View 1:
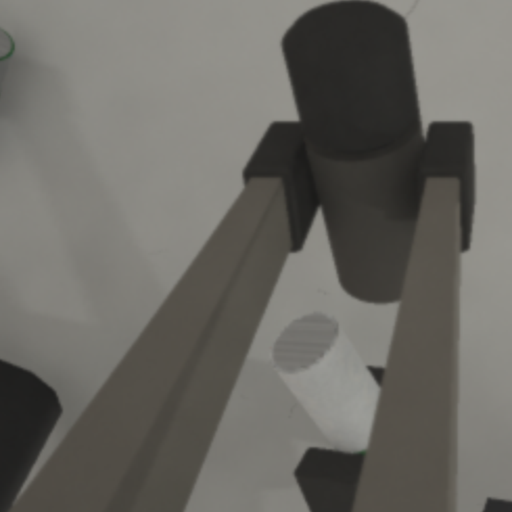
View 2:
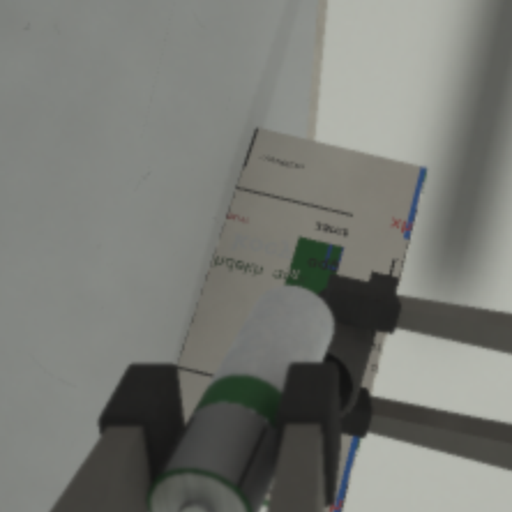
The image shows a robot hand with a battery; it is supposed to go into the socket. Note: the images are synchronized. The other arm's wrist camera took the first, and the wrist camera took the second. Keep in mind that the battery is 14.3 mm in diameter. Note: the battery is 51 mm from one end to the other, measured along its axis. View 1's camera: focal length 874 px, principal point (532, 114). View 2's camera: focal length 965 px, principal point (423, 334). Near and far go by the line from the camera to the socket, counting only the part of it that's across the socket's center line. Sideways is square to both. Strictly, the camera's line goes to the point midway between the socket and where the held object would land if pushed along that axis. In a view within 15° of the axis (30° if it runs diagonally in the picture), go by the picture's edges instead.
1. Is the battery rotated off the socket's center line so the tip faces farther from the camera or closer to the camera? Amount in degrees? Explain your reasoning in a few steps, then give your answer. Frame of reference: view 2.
If it were straight, the battery would be seen about 20° from end-on
It's seen about 34° from end-on
Its rear end leans 34 - 20 = 14° farther from the camera, so its tip points closer to the camera
So: 14 deg closer

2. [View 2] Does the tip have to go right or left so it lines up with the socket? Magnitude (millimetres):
8.9 mm right

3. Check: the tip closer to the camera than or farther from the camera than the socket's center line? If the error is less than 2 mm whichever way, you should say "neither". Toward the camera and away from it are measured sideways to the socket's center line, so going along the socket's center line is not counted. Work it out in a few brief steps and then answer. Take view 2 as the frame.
View 2: tip at (293, 320), socket at (315, 385)
View 1: tip at (303, 340), socket at (389, 266)
Let g be the gap along the axis, d the offset away from view 2's camera, and s the offset to the right in view 2
s ≈ -8.9 mm
In view 2 it looks -8.9 mm out along the axis: 0.39 g + 0.92 d + 0.05 s = -8.9
In view 1 it looks 10.4 mm out along the axis: 0.72 g + 0.05 d + 0.69 s = 10.4
Solving: g = 24.3 mm, d = -19.5 mm
So: closer

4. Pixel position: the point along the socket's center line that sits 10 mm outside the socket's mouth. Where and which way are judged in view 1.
(397, 306)

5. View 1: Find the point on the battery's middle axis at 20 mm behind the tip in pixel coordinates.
(344, 400)

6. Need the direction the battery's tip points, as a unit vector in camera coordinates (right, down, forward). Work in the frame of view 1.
[-0.28, -0.77, -0.58]

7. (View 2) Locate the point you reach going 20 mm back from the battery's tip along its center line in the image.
(262, 384)

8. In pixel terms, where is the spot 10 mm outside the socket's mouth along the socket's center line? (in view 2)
(307, 404)

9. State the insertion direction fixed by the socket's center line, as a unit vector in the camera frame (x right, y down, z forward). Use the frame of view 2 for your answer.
[0.04, -0.31, 0.95]

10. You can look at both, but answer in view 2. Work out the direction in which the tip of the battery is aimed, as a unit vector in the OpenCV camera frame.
[0.13, -0.51, 0.85]

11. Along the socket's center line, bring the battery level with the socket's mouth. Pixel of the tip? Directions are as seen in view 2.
(315, 284)

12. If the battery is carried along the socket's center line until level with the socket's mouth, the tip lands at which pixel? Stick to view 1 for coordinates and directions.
(276, 250)
